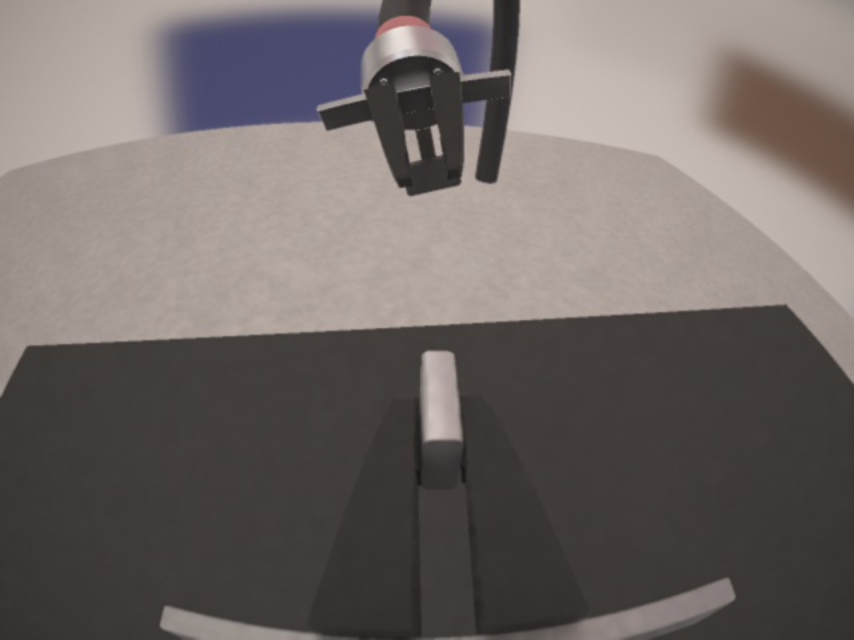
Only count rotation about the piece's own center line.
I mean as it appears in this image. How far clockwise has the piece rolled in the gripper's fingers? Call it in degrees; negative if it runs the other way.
5
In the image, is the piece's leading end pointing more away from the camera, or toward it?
Away
